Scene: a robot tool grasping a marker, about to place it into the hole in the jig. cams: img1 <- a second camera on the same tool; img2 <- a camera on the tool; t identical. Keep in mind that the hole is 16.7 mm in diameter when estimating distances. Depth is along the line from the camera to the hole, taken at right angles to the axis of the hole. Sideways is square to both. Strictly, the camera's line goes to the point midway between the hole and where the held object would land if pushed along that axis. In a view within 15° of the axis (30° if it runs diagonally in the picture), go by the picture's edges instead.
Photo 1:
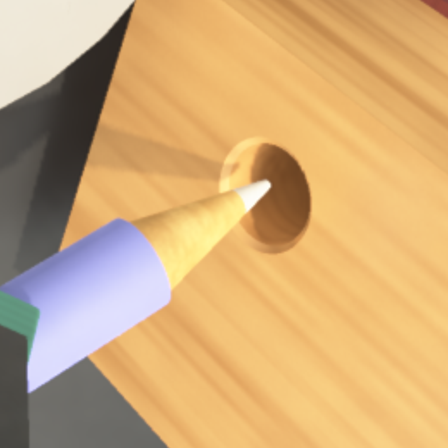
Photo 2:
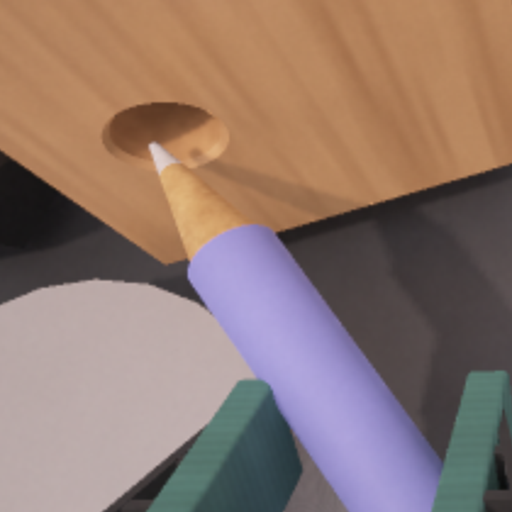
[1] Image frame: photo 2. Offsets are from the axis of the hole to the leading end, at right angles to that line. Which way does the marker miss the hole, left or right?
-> left

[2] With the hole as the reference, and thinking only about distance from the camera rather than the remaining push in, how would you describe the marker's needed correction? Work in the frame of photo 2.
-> Closer to the camera

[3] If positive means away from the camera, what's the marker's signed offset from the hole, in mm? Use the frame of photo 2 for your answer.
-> +1.3 mm

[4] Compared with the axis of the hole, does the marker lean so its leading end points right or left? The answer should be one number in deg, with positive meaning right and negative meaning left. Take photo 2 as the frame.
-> -20

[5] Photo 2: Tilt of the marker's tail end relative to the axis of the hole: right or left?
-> Right
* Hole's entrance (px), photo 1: (263, 196)
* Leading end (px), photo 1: (266, 183)
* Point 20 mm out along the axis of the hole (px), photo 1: (176, 225)
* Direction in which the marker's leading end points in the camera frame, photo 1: [0.79, -0.51, 0.33]
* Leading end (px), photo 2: (153, 145)
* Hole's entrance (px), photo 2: (167, 138)
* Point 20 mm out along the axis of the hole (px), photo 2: (186, 245)
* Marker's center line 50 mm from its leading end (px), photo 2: (318, 376)
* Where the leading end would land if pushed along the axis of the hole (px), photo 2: (153, 143)
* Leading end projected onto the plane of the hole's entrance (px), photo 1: (268, 183)

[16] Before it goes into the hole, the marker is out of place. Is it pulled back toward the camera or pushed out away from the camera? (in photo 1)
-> Pulled back

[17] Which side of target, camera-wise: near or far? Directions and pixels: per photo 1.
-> Near.

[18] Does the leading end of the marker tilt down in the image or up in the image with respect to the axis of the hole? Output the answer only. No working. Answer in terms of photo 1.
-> Up

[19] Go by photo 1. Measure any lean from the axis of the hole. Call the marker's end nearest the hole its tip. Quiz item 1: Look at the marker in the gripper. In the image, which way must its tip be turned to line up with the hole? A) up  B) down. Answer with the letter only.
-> B

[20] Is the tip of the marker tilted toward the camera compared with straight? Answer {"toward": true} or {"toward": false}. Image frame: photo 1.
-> {"toward": true}

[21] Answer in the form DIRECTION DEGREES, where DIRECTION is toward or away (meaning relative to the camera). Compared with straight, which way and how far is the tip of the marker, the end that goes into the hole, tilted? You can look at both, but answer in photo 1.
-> toward 18
